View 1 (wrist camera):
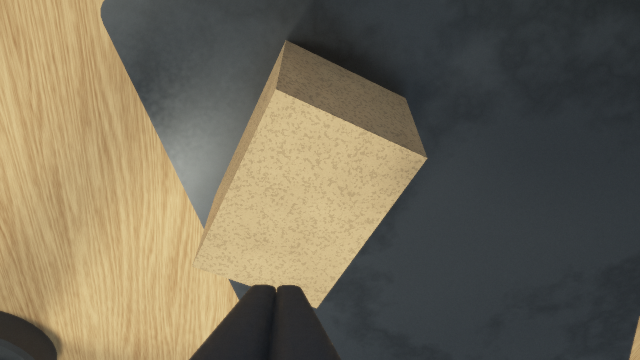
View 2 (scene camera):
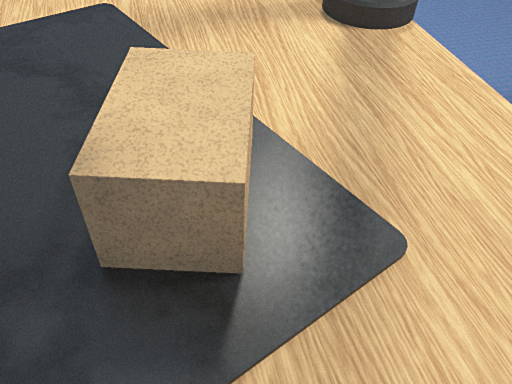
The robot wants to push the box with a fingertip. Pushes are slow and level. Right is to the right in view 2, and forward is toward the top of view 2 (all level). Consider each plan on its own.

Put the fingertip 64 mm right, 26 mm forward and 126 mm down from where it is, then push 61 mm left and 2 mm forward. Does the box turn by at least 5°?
No

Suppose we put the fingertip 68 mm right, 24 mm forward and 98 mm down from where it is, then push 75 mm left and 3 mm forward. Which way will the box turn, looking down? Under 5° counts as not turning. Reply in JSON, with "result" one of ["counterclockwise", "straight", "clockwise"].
{"result": "straight"}

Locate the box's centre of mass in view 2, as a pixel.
[183, 152]
